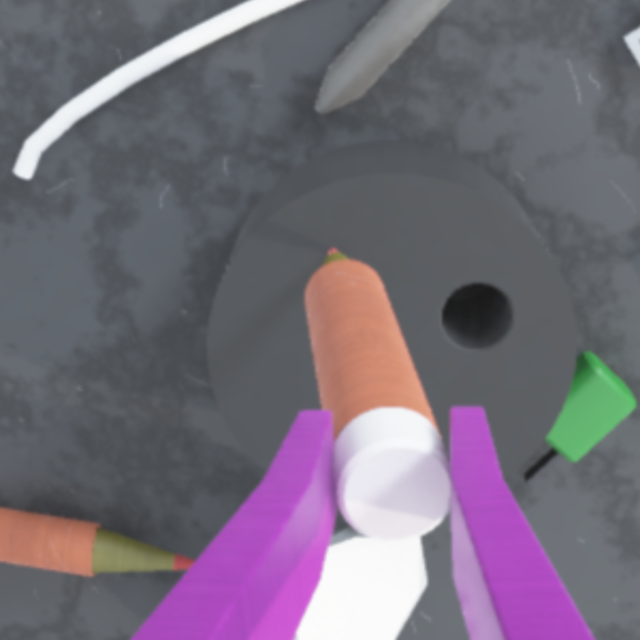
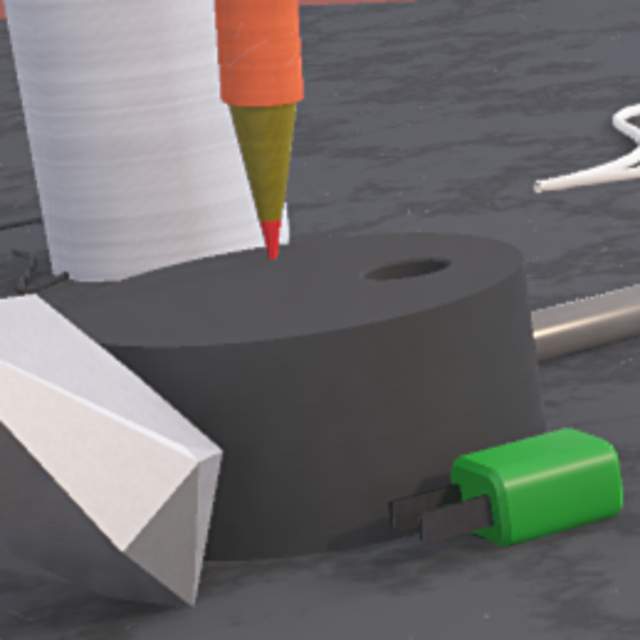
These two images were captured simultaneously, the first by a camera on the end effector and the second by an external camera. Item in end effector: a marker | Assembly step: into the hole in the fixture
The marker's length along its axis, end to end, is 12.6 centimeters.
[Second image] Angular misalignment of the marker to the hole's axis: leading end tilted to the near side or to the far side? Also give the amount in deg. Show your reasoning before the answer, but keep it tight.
If it were straight, the marker would be seen about 79° from end-on
It's seen about 77° from end-on
Its rear end leans 79 - 77 = 2° to the near side, so its leading end points to the far side
Final answer: far side, 2°
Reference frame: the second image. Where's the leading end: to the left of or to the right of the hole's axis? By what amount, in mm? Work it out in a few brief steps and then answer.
Leading end at [272, 258], hole at [405, 268]
Gap along the axis ≈ 0.2 mm
Pushed straight in, it lands at [272, 259]
Its miss has a component of 129.8 px left
Scale that way ≈ 4.57 px/mm
Offset = 129.8 / 4.57 = 28.4 mm
Final answer: left, 28.4 mm
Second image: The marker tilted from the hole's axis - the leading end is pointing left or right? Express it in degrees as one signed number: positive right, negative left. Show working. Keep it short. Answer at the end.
Leading end at [272, 258]
50 mm back along its center line: [257, 34]
If it were straight, that would be at [237, 35]
The difference has a component of 20.5 px right
At about 4.6 px/mm, that's 20.5 / 4.6 = 4.5 mm
Its rear end leans asin(4.5 / 50) = 5° that way, so its leading end points left
Final answer: -5
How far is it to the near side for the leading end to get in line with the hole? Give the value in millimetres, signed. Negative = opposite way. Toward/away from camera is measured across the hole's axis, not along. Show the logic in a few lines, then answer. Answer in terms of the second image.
The second image: leading end at [272, 258], hole at [405, 268]
The first image: leading end at [332, 252], hole at [476, 317]
Let g be the gap along the axis, d the offset away from the second image's camera, and s the offset to the right in the second image
s ≈ -28.4 mm
In the second image it looks 6.3 mm out along the axis: 0.98 g + 0.2 d = 6.3
In the first image it looks -26.9 mm out along the axis: 0.36 g - 0.93 d - 0.07 s = -26.9
Solving: g = 0.1 mm, d = 31.1 mm
Final answer: 31.1
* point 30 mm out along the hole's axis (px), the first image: [490, 359]
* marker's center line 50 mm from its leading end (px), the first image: [350, 319]
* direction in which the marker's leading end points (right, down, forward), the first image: [-0.18, -0.30, 0.94]
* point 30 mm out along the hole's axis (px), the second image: [385, 131]
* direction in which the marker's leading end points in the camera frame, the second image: [0.01, 0.94, 0.33]
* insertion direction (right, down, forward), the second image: [0.11, 0.95, 0.31]
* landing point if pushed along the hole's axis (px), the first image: [332, 251]
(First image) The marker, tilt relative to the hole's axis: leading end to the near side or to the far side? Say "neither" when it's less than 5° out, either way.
neither
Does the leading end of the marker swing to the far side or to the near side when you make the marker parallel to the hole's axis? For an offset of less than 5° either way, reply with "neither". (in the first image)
neither
